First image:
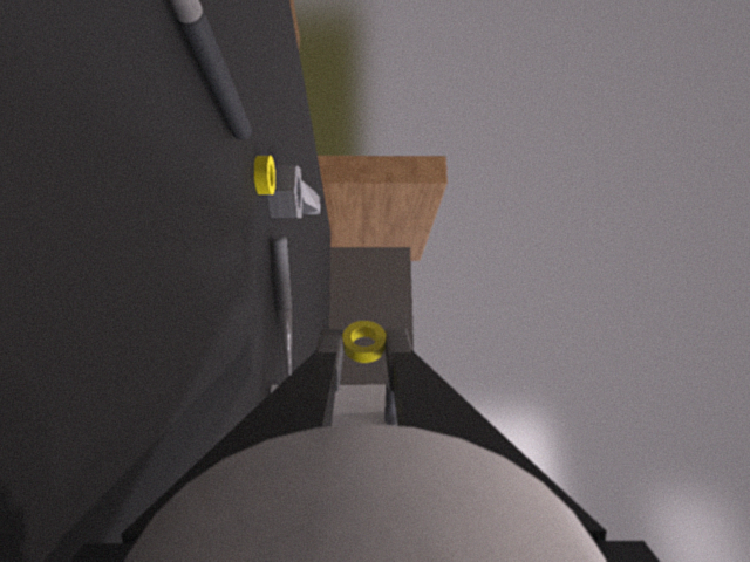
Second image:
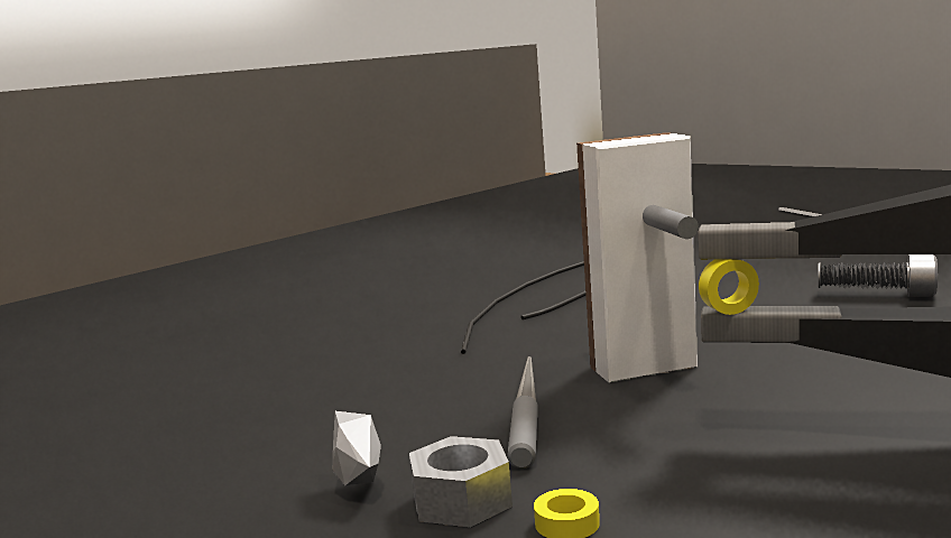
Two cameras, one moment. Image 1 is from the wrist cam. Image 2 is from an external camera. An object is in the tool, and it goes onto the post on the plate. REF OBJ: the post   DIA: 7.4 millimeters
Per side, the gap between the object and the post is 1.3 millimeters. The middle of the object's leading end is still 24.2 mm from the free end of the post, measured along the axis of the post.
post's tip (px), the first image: (394, 384)
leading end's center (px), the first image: (364, 346)
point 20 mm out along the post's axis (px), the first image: (396, 354)
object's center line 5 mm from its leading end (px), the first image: (364, 338)
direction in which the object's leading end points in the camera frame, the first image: [0.00, 0.74, 0.67]
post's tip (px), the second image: (687, 227)
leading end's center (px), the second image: (723, 282)
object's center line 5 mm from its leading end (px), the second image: (731, 286)
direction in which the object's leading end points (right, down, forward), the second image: [-0.23, -0.21, 0.95]
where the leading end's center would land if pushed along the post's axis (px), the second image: (686, 266)
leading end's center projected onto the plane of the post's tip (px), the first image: (364, 382)
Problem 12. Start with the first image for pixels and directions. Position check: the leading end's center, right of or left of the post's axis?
left
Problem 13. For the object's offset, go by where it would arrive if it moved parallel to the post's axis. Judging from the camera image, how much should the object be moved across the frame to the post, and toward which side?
12.9 mm toward the right
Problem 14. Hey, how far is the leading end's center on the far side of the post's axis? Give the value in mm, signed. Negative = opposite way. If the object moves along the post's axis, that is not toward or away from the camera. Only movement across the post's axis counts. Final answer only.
0.1
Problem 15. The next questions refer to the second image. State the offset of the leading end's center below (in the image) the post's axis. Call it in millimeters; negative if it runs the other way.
11.8
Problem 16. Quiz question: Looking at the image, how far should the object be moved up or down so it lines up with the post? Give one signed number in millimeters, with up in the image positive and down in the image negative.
+11.8 mm
